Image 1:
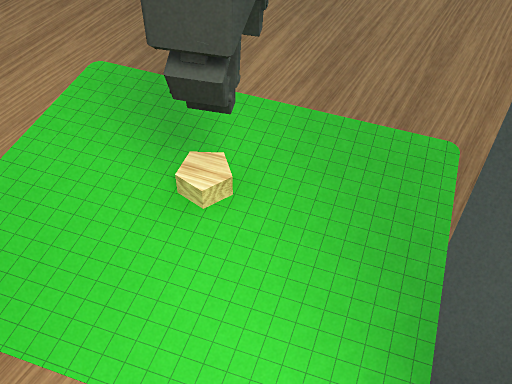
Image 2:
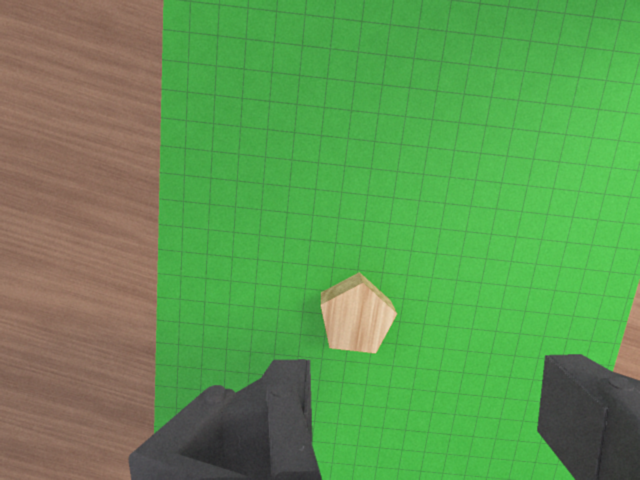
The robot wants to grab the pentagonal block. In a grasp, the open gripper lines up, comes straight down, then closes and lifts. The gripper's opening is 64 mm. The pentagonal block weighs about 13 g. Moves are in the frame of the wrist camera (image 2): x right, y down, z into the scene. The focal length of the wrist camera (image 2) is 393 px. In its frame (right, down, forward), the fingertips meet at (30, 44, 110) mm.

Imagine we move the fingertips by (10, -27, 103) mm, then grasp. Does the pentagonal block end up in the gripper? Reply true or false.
false

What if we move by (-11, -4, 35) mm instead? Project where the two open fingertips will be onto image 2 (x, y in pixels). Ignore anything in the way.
(283, 348) and (457, 345)

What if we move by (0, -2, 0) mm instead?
(311, 390) and (540, 386)

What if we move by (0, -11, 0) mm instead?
(311, 358) and (540, 353)

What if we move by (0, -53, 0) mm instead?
(311, 210) and (540, 205)
